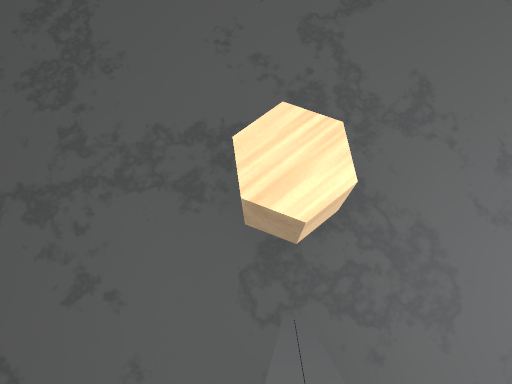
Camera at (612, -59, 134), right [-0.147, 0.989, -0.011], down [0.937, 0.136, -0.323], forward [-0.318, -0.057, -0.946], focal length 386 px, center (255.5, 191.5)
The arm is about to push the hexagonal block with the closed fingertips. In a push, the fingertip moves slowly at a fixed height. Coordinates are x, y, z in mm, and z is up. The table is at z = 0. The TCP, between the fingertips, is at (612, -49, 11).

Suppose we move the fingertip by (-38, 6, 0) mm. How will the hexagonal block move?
It slides, and turns counterclockwise by about 15° (seen from above).

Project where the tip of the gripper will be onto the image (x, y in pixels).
(326, 212)

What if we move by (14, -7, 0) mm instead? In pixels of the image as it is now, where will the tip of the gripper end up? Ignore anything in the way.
(261, 378)

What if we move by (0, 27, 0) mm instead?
(383, 344)

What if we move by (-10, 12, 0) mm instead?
(336, 301)
